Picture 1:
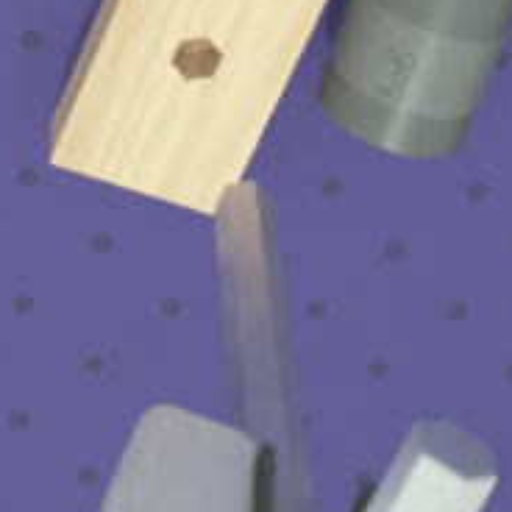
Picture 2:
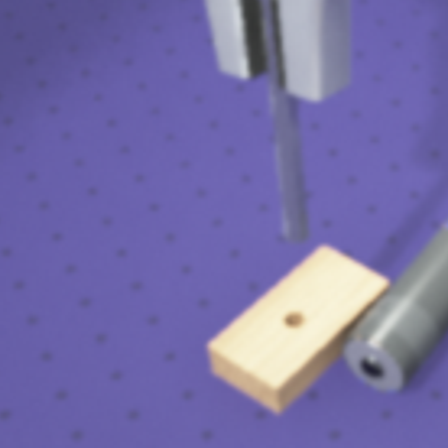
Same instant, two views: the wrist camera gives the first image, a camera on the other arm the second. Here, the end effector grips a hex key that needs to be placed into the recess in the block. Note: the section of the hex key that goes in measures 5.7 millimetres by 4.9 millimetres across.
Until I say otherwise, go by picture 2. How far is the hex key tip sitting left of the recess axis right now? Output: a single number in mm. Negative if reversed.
-2.8
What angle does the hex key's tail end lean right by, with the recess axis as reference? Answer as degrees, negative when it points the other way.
0
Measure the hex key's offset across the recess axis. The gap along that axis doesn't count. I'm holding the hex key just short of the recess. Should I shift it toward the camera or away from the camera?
I should shift it away from the camera.
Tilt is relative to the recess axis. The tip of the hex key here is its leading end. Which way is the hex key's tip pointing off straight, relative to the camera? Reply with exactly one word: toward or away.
toward
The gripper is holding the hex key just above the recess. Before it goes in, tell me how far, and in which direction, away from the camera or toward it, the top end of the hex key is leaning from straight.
2 degrees, away from the camera
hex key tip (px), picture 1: (242, 202)
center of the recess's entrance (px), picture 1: (197, 58)
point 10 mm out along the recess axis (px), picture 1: (201, 102)
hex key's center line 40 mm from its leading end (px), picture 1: (272, 468)
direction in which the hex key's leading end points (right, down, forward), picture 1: [-0.10, -0.41, 0.91]
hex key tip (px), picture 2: (297, 237)
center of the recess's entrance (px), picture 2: (294, 319)
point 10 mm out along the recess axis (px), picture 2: (291, 291)
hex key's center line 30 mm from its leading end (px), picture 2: (286, 131)
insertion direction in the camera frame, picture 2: [-0.05, 0.67, 0.74]
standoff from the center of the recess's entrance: 29.4 mm
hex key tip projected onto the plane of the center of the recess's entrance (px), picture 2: (306, 323)
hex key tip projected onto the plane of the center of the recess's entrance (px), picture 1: (225, 61)
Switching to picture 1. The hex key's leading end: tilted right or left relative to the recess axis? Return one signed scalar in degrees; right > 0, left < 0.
0
